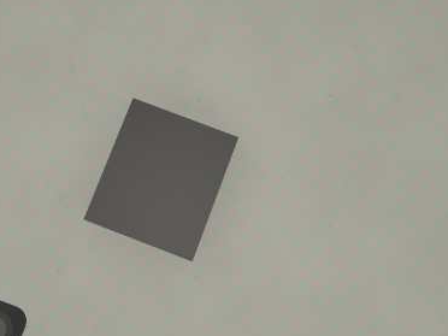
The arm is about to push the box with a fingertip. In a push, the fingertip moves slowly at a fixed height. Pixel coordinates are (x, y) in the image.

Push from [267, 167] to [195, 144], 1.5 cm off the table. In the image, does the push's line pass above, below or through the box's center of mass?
Above it

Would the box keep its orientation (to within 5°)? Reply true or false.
false
